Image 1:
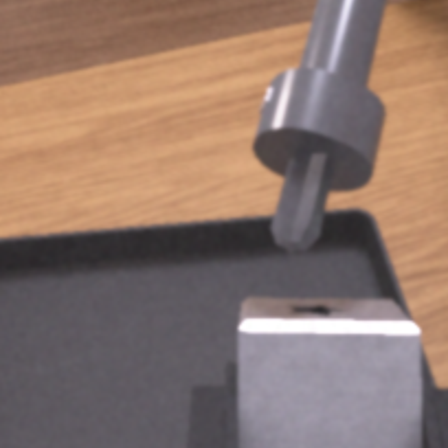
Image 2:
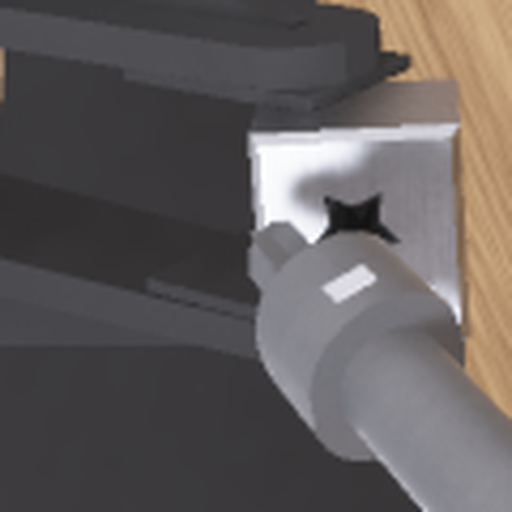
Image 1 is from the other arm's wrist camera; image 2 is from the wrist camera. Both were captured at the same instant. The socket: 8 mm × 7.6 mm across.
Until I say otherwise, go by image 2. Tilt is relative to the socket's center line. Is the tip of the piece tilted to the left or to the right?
The tip is tilted to the left.

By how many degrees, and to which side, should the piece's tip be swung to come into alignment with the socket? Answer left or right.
32.9 degrees, right

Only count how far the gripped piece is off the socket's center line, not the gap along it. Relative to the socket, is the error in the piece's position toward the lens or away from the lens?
Toward the lens

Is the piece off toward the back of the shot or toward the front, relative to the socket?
Toward the front

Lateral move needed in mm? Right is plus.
8.4 mm

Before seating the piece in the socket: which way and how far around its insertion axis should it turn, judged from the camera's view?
clockwise 12.7°

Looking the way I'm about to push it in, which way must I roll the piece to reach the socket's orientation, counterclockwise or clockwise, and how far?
Clockwise, 12.7°.

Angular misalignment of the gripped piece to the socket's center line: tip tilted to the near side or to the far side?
near side

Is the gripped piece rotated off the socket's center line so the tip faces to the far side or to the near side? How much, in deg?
near side, 9.1°
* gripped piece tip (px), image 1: [290, 245]
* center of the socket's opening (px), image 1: [314, 310]
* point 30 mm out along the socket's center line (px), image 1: [314, 91]
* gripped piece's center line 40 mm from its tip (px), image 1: [349, 13]
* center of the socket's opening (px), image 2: [355, 230]
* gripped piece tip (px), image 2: [265, 237]
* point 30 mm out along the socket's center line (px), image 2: [342, 366]
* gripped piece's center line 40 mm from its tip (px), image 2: [500, 501]
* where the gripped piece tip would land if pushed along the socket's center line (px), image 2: [272, 201]
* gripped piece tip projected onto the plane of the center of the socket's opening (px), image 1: [290, 319]
